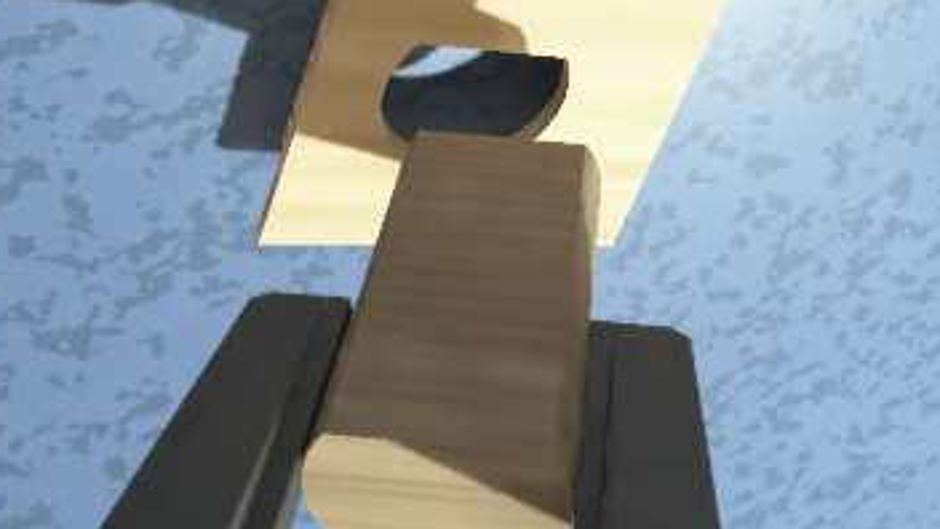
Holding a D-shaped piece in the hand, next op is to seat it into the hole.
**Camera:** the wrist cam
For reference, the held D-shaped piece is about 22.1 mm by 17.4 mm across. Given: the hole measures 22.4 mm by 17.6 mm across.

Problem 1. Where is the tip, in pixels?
(501,181)
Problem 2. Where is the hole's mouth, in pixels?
(478,95)
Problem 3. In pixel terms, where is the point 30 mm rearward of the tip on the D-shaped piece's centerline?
(446,454)
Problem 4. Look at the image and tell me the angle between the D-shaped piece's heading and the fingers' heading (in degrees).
0°
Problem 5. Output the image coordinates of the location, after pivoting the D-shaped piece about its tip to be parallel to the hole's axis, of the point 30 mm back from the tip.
(579,448)
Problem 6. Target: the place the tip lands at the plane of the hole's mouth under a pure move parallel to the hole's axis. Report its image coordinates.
(482,116)
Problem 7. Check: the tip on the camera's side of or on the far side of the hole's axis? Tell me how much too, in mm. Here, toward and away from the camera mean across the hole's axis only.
Far side, 3.4 mm
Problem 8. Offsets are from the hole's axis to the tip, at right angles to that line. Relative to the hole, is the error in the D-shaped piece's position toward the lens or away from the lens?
Away from the lens
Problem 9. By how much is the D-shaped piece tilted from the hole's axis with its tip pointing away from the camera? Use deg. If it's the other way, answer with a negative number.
7
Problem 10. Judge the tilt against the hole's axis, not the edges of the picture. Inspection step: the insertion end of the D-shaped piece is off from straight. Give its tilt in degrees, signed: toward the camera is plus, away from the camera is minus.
-7°
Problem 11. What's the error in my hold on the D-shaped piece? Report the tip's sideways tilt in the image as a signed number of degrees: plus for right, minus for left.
21°
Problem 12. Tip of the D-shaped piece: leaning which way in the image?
Right
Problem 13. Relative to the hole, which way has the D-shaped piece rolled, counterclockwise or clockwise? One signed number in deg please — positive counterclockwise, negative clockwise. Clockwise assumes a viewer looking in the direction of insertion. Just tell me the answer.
18
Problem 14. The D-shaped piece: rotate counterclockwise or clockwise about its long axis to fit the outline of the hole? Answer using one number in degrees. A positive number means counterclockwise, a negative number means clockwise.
-18
